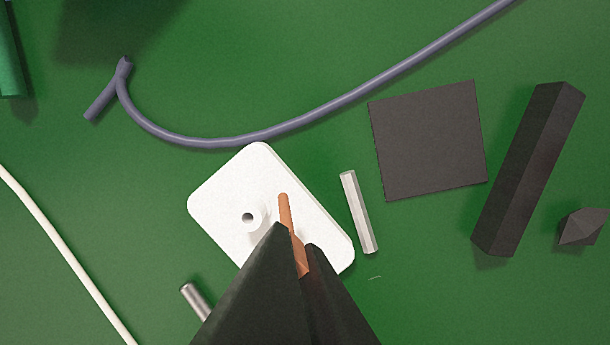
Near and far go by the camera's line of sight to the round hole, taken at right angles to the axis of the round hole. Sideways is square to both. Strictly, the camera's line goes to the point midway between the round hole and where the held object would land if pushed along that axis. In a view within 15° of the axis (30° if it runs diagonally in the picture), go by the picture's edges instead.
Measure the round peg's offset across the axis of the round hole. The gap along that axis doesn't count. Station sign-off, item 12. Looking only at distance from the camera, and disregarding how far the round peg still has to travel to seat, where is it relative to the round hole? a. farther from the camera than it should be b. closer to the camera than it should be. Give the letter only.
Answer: b

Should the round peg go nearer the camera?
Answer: No

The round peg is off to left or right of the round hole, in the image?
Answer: Right

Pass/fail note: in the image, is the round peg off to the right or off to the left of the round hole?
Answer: Off to the right

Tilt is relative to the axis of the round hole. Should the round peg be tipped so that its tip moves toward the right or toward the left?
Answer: Its tip should move toward the right.

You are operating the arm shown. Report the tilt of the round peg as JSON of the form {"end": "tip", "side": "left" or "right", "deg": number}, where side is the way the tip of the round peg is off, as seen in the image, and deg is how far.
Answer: {"end": "tip", "side": "left", "deg": 9}
